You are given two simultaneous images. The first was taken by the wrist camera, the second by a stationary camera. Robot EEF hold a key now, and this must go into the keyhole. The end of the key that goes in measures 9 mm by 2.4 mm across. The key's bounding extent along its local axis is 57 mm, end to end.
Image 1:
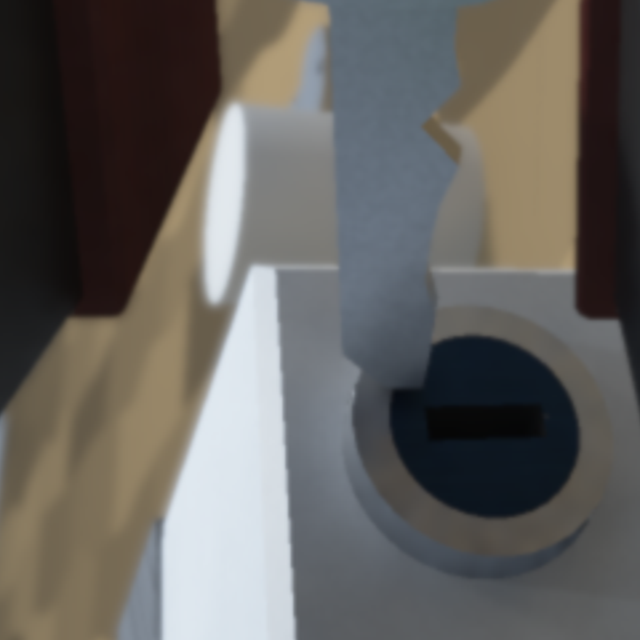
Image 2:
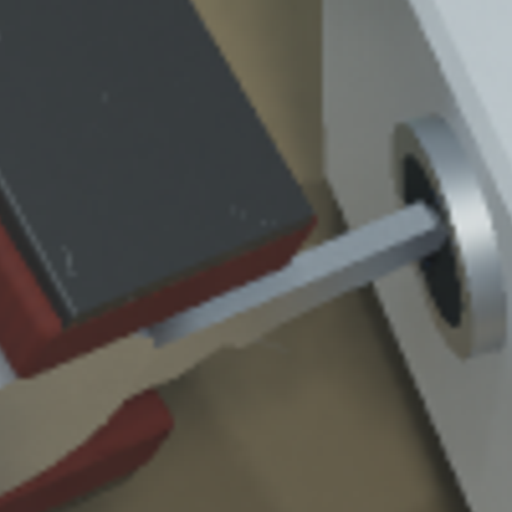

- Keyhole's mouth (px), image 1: (486, 422)
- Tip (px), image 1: (406, 376)
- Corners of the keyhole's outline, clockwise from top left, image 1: (423, 406), (540, 404), (547, 437), (428, 441)
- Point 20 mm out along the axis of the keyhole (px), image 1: (569, 255)
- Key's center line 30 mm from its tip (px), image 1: (397, 21)
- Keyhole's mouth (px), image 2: (431, 241)
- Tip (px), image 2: (436, 229)
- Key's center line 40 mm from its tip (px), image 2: (38, 402)
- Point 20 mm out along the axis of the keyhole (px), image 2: (203, 305)
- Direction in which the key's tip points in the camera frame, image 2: [0.77, -0.25, 0.59]
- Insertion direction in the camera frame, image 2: [0.94, -0.23, 0.23]
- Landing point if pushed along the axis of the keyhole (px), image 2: (445, 226)
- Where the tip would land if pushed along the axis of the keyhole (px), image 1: (403, 383)
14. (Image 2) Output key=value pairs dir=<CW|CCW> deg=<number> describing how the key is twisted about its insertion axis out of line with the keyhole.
dir=CW deg=15
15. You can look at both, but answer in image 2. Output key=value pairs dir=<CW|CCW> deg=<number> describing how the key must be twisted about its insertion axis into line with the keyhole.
dir=CCW deg=15
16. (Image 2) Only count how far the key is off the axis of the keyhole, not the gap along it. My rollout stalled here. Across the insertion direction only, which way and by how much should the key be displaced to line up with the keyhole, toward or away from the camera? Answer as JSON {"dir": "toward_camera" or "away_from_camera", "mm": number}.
{"dir": "away_from_camera", "mm": 6.9}
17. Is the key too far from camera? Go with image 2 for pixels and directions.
No
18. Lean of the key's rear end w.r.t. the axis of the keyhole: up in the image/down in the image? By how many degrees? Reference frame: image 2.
Down, 6°
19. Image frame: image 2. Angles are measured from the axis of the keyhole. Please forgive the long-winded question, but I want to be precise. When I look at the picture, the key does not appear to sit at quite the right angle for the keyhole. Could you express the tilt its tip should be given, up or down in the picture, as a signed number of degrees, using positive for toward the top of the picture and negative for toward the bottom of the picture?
-6°
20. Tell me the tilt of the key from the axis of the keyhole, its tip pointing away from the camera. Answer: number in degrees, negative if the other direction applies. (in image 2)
22
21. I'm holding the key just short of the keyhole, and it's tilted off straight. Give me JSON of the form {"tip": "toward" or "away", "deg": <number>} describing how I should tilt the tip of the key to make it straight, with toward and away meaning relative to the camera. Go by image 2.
{"tip": "toward", "deg": 22}
